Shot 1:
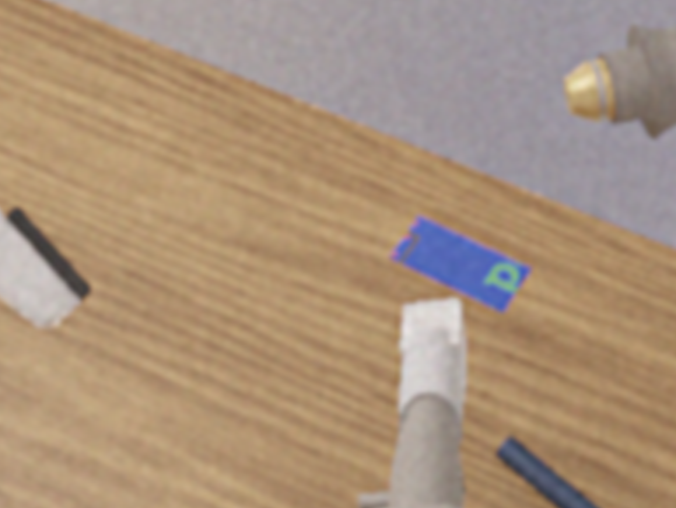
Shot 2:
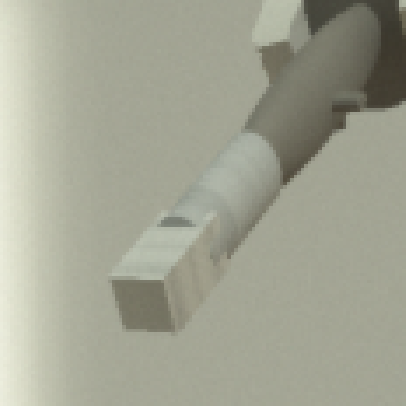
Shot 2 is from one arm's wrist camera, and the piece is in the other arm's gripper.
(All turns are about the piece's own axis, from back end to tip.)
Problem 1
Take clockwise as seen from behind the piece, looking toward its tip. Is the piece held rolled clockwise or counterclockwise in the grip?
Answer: counterclockwise
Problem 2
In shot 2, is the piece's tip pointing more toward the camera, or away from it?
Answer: toward
